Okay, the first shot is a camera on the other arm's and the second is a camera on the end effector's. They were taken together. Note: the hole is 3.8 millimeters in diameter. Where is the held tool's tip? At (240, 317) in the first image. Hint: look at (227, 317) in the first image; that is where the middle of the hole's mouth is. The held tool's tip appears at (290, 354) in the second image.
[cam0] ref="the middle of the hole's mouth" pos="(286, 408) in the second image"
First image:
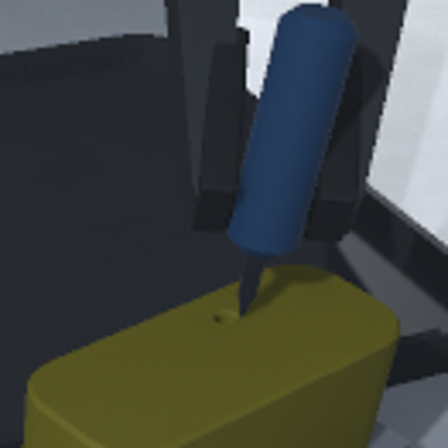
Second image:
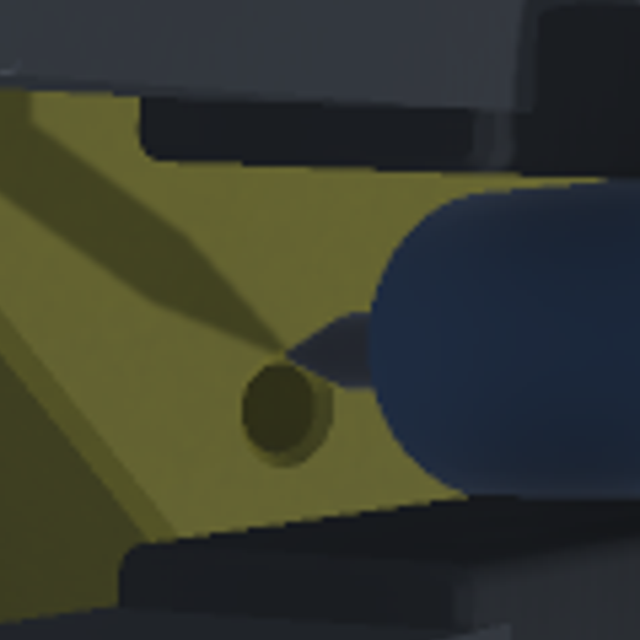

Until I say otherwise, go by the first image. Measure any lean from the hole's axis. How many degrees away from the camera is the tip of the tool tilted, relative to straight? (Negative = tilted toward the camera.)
-5°

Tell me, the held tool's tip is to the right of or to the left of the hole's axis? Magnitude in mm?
right, 2.2 mm

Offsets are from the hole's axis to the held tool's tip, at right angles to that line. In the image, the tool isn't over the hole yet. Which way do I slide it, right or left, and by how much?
Left, 2.2 mm

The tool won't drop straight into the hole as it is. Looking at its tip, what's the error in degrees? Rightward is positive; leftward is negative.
-4°

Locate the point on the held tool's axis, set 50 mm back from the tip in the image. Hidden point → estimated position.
(321, 18)

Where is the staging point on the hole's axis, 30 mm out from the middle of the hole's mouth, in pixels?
(256, 153)

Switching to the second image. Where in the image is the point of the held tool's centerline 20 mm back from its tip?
(574, 341)

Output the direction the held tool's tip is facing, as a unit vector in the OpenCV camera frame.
[-0.69, 0.07, 0.72]

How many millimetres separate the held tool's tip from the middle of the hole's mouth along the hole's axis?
0.2 mm

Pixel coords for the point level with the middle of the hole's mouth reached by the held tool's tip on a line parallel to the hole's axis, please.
(287, 354)

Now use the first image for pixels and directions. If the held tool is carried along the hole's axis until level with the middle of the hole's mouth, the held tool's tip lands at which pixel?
(240, 318)
